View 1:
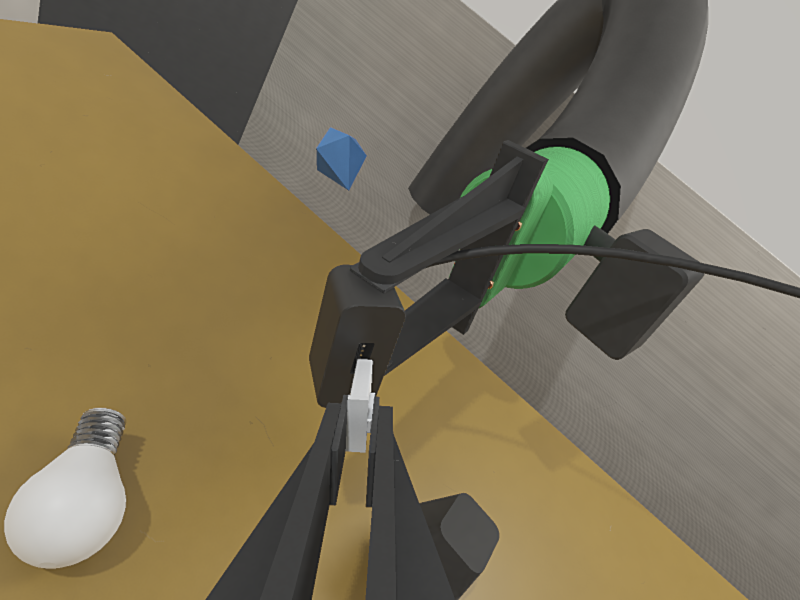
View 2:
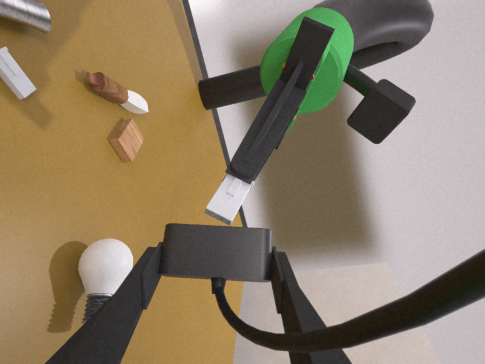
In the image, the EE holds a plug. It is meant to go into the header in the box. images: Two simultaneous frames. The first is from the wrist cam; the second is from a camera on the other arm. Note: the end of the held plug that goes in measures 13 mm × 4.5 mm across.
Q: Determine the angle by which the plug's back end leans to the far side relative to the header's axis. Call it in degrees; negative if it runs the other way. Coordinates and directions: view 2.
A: 21
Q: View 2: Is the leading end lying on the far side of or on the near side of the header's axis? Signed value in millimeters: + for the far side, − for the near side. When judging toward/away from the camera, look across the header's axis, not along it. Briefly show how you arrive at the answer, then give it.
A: View 2: leading end at (217, 217), header at (222, 230)
View 1: leading end at (364, 379), header at (362, 358)
Let g be the gap along the axis, d the offset away from view 2's camera, and s the offset to the right in view 2
s ≈ -2.5 mm
In view 2 it looks 5.8 mm out along the axis: 0.98 g - 0.21 d = 5.8
In view 1 it looks -1.2 mm across the axis (right is positive): -0.93 d + 0.36 s = -1.2
Solving: g = 6.0 mm, d = 0.3 mm
So: 0.3
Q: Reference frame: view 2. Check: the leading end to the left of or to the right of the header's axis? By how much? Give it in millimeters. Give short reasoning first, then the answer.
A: Leading end at (217, 217), header at (222, 230)
Gap along the axis ≈ 6.0 mm
Pushed straight in, it lands at (216, 230)
Its miss has a component of 5.9 px left
Scale that way ≈ 2.3 px/mm
Offset = 5.9 / 2.3 = 2.6 mm
So: 2.6 mm left
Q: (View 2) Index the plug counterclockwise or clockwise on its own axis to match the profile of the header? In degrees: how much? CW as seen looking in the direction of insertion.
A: 9° clockwise
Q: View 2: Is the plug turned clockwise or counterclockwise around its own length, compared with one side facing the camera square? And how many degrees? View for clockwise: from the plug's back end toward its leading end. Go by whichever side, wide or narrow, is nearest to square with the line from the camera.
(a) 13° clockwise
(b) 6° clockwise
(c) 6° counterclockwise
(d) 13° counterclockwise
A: b
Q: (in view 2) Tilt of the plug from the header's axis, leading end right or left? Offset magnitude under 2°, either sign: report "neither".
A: left
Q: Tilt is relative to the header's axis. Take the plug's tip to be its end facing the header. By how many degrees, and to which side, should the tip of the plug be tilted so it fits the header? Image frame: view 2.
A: 21° to the right
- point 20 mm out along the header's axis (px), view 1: (378, 410)
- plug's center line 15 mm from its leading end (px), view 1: (360, 403)
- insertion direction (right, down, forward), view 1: [-0.27, -0.63, 0.73]
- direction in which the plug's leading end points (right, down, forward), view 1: [0.00, -0.27, 0.96]
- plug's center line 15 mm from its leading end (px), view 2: (231, 194)
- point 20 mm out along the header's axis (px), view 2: (225, 187)
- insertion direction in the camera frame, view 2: [-0.05, 0.92, -0.38]
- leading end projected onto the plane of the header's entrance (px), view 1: (359, 364)
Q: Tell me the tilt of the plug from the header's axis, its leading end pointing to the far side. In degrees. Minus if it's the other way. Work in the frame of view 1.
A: 28
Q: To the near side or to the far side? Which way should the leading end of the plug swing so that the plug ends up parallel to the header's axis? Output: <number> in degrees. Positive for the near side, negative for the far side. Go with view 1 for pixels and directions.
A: 28
